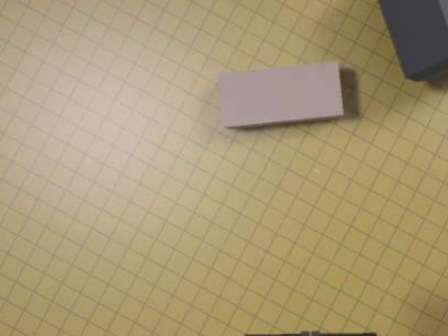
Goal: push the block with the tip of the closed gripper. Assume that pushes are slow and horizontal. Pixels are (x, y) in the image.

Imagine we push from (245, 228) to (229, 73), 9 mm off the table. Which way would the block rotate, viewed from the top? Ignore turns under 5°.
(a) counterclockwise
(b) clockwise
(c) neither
b
